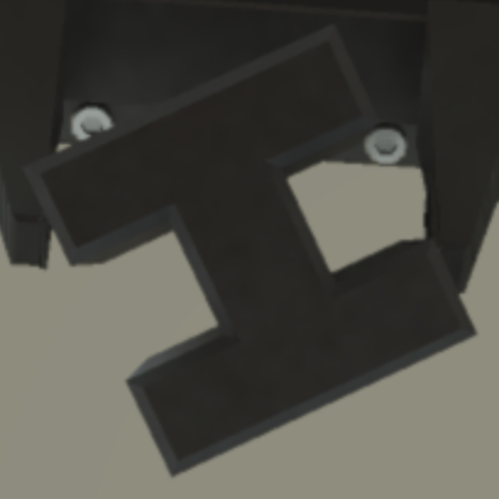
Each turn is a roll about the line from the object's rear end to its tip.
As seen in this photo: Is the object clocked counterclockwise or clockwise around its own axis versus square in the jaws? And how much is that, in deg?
counterclockwise, 28°
